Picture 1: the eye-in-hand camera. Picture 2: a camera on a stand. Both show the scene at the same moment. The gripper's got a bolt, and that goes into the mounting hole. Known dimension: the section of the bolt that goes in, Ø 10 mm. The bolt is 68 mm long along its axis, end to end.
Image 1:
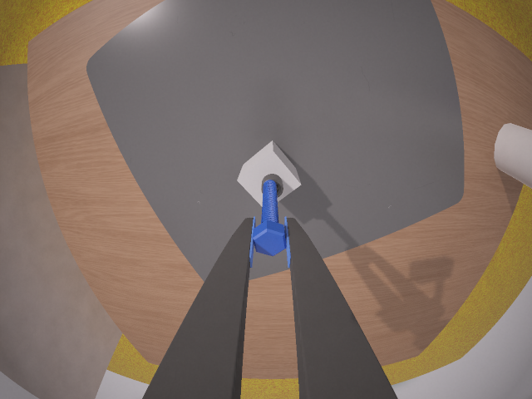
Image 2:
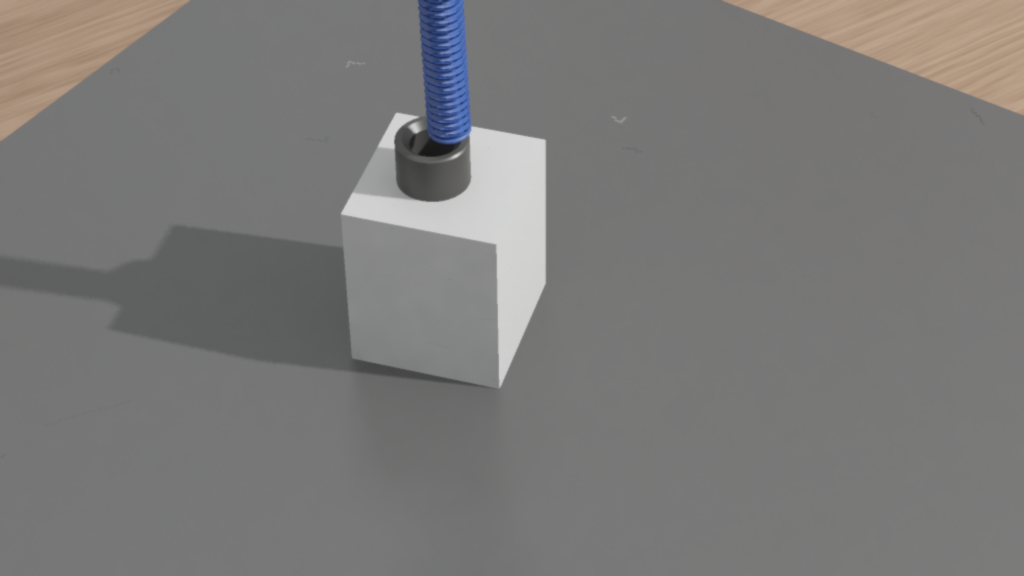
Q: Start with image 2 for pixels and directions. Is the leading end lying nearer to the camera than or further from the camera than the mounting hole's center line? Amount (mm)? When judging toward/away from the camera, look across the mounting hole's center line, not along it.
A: nearer, 3 mm
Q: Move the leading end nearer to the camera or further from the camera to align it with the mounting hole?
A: further
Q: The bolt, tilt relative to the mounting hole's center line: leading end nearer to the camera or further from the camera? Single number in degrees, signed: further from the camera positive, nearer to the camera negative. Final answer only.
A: -2
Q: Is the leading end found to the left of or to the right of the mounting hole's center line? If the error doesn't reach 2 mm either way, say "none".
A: right
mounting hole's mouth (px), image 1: x=272, y=189
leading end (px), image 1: x=269, y=185
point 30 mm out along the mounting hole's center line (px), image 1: x=272, y=207
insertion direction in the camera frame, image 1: [0.00, -0.44, 0.90]
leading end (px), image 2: x=449, y=131
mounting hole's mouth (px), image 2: x=432, y=137
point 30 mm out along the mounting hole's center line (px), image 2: x=427, y=29
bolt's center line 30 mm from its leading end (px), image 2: x=442, y=19
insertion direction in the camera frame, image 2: [0.01, 0.74, 0.67]
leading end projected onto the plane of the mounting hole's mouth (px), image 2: x=450, y=146
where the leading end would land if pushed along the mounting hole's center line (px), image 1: x=269, y=183
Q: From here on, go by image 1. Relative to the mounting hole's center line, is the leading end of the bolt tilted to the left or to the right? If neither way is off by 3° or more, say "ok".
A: ok
